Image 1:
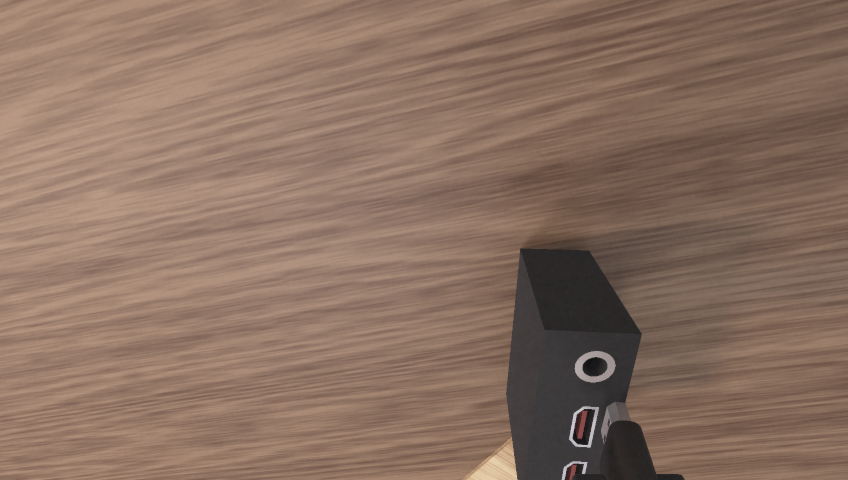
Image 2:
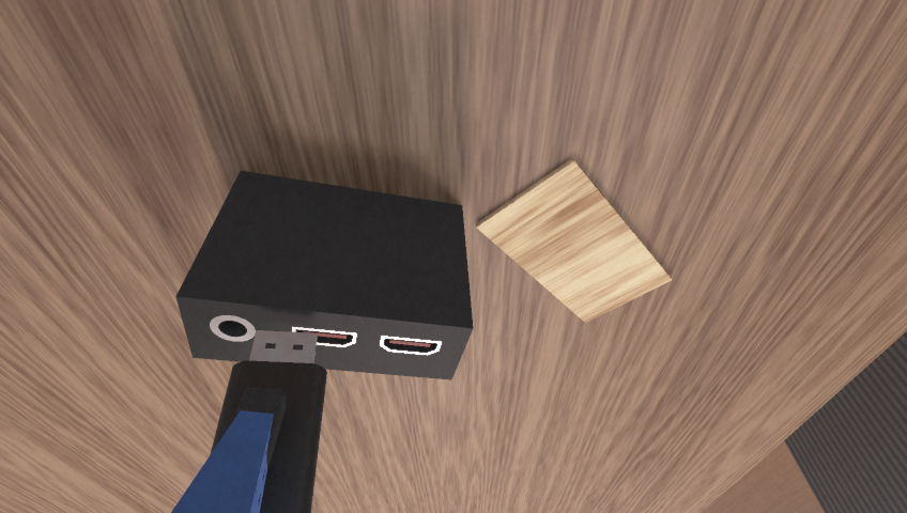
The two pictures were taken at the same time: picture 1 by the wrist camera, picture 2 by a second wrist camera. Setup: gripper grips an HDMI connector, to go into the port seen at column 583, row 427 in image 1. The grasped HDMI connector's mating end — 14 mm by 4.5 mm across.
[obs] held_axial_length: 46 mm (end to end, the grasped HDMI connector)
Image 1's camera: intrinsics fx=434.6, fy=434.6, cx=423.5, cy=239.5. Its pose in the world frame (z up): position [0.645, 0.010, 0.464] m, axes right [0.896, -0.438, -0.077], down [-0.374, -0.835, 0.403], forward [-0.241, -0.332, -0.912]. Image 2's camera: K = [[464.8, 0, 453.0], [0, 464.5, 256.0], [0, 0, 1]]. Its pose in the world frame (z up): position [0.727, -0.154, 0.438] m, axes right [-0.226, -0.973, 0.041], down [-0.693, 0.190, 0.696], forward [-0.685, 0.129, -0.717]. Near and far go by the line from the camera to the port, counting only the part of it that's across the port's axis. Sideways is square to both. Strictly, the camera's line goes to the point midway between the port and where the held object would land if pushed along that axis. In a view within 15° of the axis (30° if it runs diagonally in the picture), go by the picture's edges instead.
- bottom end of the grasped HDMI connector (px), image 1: (612, 419)
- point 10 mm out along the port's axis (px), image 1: (592, 455)
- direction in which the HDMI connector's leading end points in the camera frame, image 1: [0.17, -0.44, 0.88]
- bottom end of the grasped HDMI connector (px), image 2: (287, 335)
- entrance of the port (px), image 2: (324, 337)
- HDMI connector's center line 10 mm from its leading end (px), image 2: (280, 373)
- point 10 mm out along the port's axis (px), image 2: (318, 370)
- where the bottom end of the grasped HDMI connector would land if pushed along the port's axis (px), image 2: (291, 321)
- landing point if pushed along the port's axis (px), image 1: (607, 407)
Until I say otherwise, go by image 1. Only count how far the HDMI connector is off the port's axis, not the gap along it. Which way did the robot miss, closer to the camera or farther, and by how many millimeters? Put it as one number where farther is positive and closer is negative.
-5.4 mm
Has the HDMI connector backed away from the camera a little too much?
No
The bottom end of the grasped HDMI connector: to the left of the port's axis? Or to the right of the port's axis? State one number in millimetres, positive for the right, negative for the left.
8.5
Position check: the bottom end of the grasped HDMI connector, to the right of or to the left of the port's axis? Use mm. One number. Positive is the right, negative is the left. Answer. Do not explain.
8.5
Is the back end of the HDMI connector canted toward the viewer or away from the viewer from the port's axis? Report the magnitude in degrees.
0°
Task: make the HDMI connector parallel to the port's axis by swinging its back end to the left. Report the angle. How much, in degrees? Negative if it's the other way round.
-6
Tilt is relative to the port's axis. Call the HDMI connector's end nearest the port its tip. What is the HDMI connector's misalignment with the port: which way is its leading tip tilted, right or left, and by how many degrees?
Right, 6 degrees
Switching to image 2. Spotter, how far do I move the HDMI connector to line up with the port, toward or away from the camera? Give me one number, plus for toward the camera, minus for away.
-4.7 mm
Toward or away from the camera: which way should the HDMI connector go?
Away from the camera
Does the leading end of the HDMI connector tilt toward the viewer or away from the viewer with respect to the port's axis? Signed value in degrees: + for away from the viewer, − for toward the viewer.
-5
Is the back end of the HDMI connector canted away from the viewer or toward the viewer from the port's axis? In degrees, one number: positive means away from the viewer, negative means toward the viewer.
5
